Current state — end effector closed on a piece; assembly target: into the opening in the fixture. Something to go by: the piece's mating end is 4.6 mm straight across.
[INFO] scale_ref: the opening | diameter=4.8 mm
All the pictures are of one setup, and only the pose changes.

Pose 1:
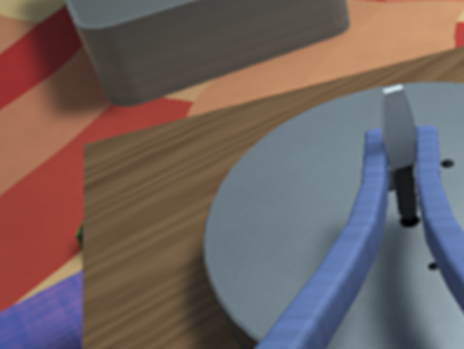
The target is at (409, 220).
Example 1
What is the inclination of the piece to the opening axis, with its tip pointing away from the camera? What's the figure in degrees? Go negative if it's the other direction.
0
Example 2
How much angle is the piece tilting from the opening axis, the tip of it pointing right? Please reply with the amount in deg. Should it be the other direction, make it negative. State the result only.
0
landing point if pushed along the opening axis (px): (409, 220)

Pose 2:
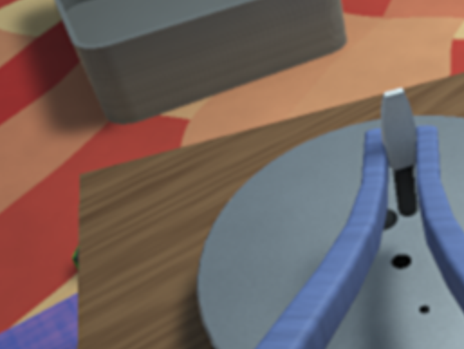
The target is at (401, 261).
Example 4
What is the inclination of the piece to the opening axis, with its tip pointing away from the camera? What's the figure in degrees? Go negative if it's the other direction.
2
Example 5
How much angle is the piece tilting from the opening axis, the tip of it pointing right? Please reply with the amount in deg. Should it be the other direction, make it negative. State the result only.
0
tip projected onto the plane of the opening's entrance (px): (411, 243)

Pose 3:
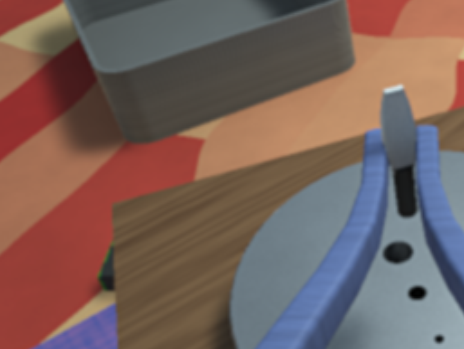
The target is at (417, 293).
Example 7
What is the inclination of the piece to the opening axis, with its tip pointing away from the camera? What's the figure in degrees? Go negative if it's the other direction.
0
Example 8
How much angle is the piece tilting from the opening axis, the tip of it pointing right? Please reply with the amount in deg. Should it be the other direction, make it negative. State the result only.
0
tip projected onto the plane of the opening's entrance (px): (417, 293)
